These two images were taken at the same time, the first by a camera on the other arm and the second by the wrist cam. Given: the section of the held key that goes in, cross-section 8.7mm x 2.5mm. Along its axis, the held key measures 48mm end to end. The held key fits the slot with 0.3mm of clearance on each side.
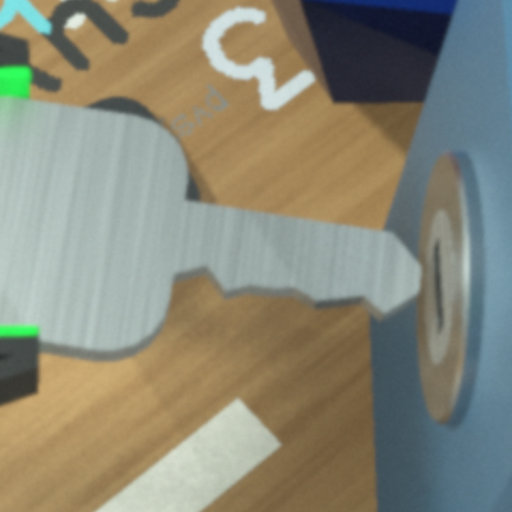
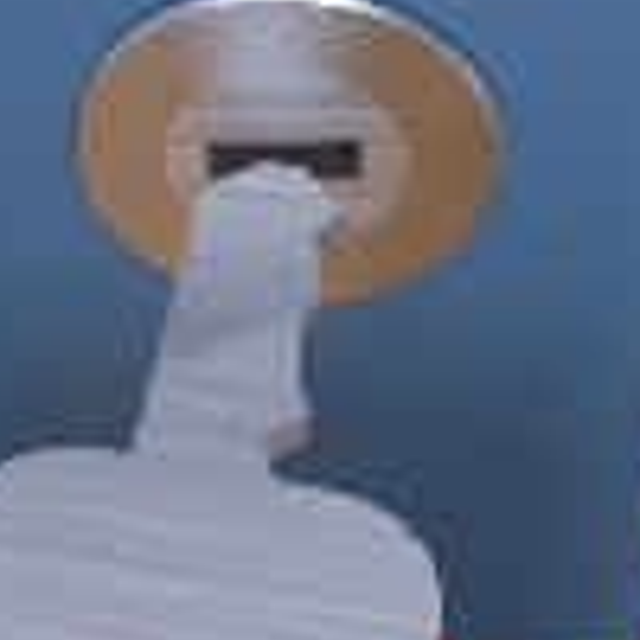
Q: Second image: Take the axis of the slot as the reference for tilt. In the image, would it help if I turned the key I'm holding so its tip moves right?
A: No
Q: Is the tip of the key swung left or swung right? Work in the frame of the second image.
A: It's swung right.
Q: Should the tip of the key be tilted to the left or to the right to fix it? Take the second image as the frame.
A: The tip should be tilted to the left.
